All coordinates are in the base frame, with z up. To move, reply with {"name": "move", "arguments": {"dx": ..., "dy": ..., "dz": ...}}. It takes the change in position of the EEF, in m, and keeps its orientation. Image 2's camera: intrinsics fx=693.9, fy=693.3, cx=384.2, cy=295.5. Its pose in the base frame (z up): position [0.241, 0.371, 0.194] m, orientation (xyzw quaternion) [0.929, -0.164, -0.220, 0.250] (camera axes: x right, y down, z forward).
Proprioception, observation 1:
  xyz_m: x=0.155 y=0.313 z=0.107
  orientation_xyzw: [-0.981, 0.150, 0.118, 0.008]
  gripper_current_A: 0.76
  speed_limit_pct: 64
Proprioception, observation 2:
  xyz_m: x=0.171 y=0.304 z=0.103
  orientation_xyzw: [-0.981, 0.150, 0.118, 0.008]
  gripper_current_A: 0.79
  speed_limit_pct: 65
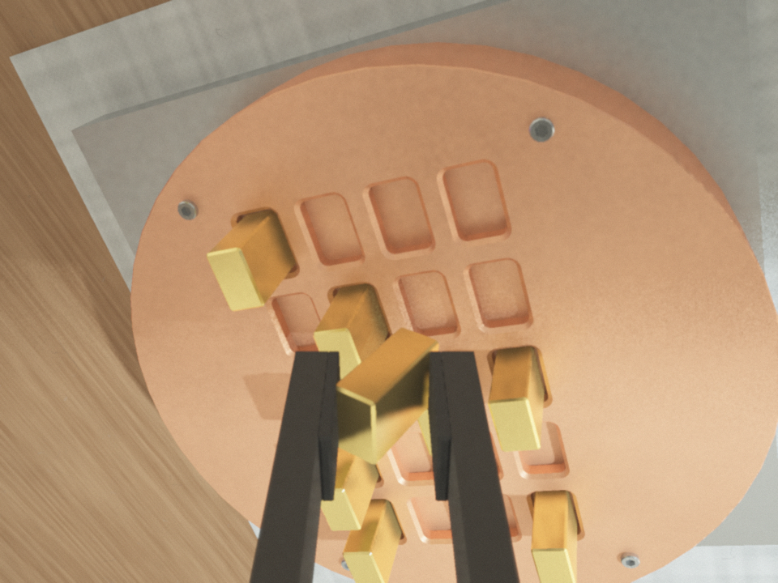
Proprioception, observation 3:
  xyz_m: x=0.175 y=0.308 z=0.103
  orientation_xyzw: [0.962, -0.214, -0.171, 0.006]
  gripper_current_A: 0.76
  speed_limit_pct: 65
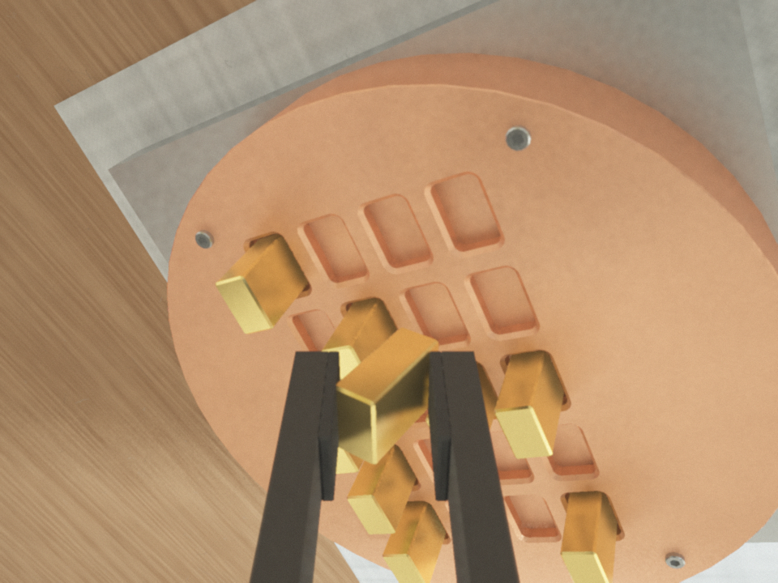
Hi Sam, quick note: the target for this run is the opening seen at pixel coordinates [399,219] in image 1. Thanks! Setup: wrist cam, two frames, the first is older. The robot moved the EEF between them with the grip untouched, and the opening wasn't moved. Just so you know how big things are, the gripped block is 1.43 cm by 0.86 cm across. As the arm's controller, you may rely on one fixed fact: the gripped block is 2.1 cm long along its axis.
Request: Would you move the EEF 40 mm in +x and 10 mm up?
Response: {"name": "move", "arguments": {"dx": 0.040, "dy": 0.000, "dz": 0.010}}
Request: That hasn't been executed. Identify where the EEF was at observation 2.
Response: x=0.171 y=0.304 z=0.103
